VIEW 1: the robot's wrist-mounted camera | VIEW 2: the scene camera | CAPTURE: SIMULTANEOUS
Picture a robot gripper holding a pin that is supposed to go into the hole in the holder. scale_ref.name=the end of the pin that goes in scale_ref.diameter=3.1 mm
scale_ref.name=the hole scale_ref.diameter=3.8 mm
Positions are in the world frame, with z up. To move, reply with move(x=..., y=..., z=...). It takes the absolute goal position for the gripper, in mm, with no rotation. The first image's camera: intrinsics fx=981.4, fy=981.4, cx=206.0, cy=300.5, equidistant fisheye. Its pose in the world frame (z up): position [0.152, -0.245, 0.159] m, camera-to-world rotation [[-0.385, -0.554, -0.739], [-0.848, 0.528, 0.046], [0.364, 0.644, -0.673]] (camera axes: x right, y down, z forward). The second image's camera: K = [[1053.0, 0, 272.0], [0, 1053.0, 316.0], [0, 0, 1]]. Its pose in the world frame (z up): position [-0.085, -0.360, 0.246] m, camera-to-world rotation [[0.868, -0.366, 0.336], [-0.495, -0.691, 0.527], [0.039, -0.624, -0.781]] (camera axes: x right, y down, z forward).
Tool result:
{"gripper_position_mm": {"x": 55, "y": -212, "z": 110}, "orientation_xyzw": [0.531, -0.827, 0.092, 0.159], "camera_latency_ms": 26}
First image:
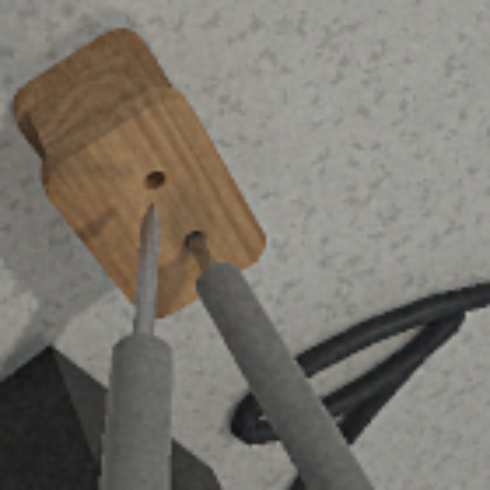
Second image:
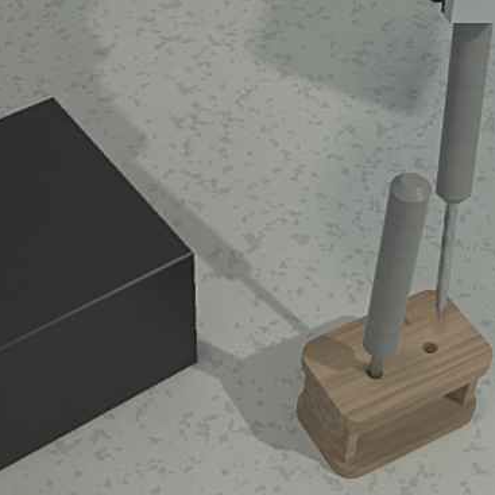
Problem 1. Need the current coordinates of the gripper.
{"x": 55, "y": -212, "z": 110}

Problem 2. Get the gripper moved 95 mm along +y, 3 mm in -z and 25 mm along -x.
move(x=30, y=-117, z=107)

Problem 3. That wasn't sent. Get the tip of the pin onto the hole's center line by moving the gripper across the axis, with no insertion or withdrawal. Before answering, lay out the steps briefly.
Now at {"x": 55, "y": -212, "z": 110}
Move by {"x": -3, "y": -2, "z": 0}
x: 55 - 3 = 52
y: -212 - 2 = -214
z: 110 + 0 = 110
Answer: move(x=52, y=-214, z=110)
